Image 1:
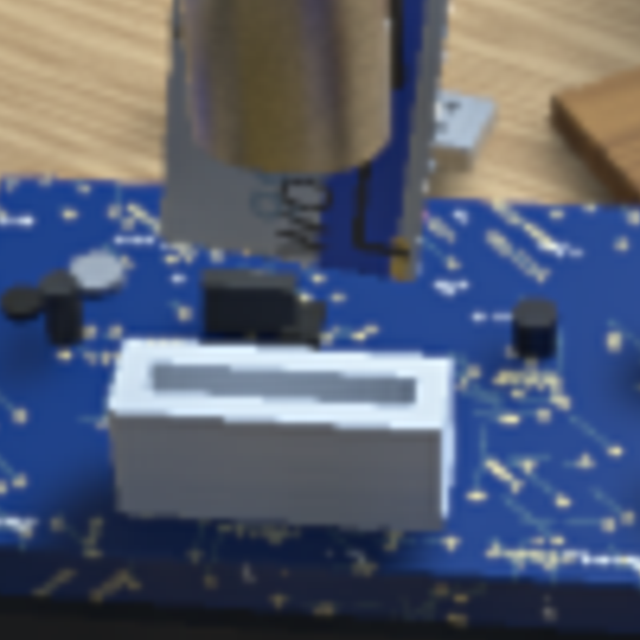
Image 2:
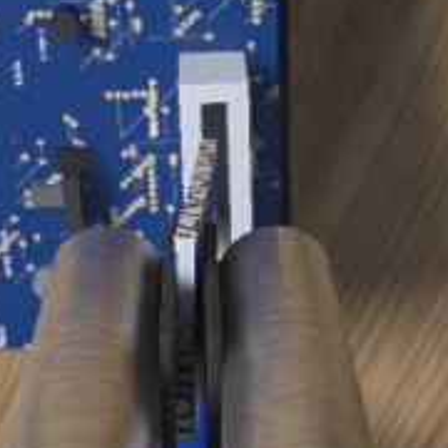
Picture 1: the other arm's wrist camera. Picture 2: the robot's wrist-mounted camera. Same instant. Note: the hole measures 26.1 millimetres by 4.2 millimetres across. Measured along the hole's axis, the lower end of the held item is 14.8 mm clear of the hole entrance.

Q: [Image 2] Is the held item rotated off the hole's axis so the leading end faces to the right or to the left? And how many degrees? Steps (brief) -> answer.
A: Leading end at x=208, y=222
30 mm back along its center line: x=187, y=331
If it were straight, that would be at x=213, y=357
The difference has a component of 24.5 px to the left
At about 9.17 px/mm, that's 24.5 / 9.17 = 2.7 mm
Its rear end leans asin(2.7 / 30) = 5° that way, so its leading end points to the right
Answer: 5° right
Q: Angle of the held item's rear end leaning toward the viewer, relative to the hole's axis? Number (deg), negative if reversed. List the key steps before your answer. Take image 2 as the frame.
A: Leading end at x=208, y=222
30 mm back along its center line: x=187, y=331
If it were straight, that would be at x=213, y=357
The difference has a component of 25.6 px toward the viewer
At about 7.83 px/mm, that's 25.6 / 7.83 = 3.3 mm
Its rear end leans asin(3.3 / 30) = 6° that way, so its leading end points away from the viewer
Answer: 6
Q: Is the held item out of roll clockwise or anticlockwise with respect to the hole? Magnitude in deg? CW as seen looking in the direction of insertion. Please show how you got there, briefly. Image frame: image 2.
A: Across its leading end, its midline runs from x=200, y=222 to x=216, y=223
Matched to the hole, that would run from x=200, y=222 to x=216, y=222
So it's rolled about 2° clockwise
Answer: 2° clockwise
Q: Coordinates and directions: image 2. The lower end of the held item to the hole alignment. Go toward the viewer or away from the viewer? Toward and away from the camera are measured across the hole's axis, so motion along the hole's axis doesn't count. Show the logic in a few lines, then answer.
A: Image 2: leading end at x=208, y=222, hole at x=216, y=182
Image 1: leading end at x=288, y=256, hole at x=280, y=384
Let g be the gap along the axis, d the offset away from image 2's camera, and s the offset to the right in image 2
s ≈ -1.5 mm
In image 2 it looks 5.5 mm out along the axis: 0.45 g + 0.89 d + 0.01 s = 5.5
In image 1 it looks 11.8 mm out along the axis: 0.74 g + 0.12 d - 0.66 s = 11.8
Solving: g = 14.8 mm, d = -1.3 mm
Answer: Away
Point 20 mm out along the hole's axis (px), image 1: x=269, y=222
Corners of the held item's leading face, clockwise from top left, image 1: x=164, y=229, x=417, y=271, x=414, y=284, x=159, y=241
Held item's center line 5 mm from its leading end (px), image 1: x=292, y=212
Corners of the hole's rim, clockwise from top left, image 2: x=199, y=103, x=228, y=101, x=233, y=257, x=205, y=258
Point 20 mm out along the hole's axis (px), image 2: x=220, y=250
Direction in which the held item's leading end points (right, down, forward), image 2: [0.09, -0.21, 0.97]
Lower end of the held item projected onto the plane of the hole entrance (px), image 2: x=206, y=174
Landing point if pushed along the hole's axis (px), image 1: x=296, y=374
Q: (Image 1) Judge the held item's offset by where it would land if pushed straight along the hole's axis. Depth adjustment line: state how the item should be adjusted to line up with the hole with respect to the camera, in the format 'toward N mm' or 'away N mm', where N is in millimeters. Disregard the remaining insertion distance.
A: toward 1.2 mm
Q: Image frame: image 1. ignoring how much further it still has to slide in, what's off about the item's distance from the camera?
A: it's too far
